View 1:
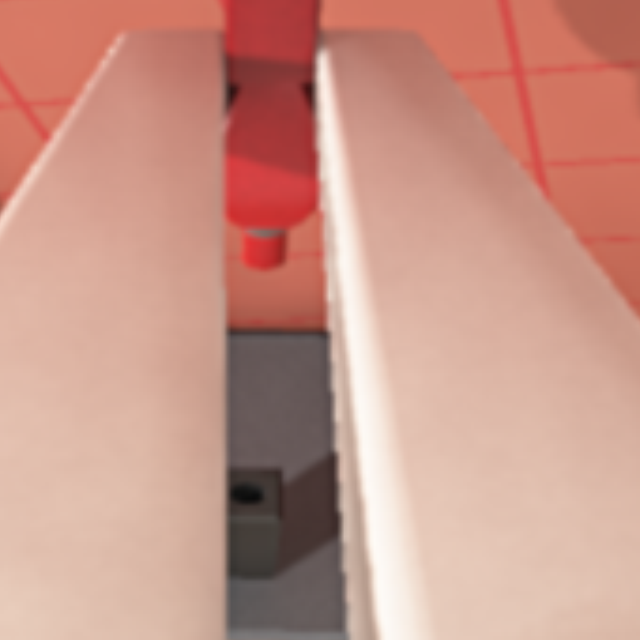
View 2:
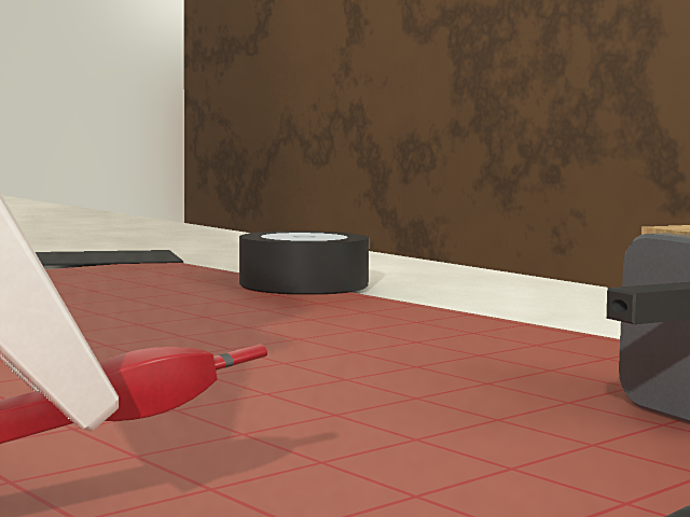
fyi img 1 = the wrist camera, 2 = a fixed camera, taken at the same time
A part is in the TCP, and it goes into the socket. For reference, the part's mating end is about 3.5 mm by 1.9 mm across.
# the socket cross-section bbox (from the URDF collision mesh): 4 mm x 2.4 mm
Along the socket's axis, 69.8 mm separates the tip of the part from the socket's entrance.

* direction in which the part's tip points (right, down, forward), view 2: [0.86, -0.20, 0.47]
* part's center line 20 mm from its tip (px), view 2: (133, 385)
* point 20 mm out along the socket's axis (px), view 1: (251, 446)
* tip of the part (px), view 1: (264, 260)
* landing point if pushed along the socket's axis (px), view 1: (247, 474)
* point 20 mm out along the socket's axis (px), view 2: (530, 313)

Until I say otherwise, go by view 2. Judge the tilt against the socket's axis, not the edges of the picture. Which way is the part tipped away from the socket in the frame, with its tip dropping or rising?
rising

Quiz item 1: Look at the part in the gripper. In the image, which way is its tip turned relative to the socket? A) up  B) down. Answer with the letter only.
A
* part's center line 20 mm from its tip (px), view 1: (268, 125)
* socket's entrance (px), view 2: (619, 306)
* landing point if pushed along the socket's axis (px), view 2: (619, 317)
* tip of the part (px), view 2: (262, 350)

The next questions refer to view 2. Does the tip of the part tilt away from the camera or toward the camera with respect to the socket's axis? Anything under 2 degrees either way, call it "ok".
ok
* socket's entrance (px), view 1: (247, 493)
